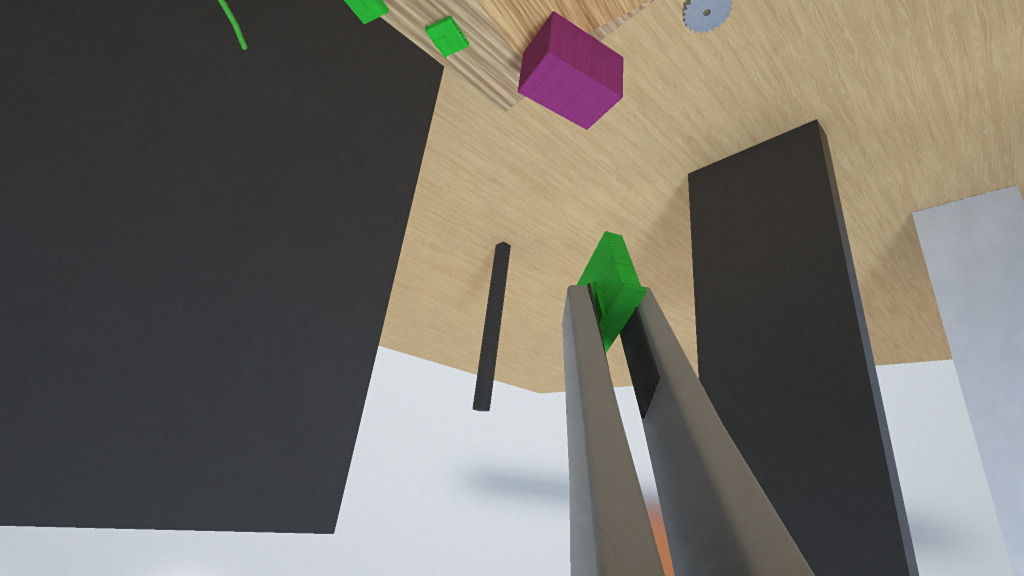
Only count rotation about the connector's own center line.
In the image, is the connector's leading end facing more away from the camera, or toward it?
Away
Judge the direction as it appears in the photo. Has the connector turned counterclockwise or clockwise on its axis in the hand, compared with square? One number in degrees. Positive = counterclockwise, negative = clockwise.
-15
